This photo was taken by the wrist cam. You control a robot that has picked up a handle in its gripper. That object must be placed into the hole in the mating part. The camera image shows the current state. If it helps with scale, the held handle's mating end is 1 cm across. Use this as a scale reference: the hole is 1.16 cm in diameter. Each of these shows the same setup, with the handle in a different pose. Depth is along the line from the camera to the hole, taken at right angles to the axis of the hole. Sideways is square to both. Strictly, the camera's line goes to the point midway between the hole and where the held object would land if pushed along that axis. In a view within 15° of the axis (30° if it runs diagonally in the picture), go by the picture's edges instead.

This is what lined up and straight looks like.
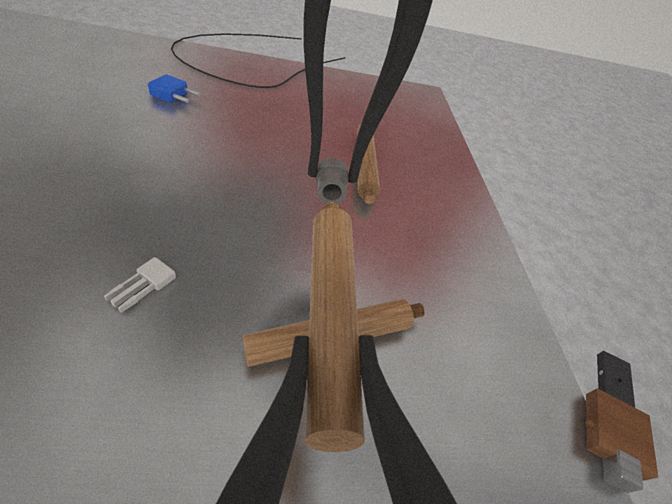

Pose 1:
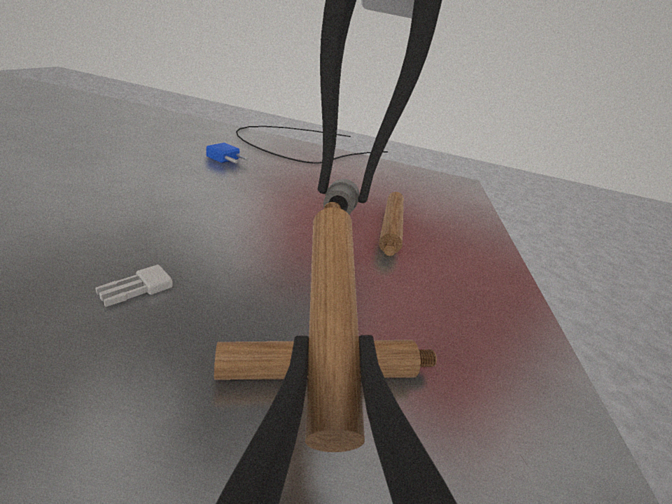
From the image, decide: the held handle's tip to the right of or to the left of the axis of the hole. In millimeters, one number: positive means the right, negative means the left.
-1.9
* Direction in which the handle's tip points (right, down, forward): [-0.01, -0.66, 0.75]
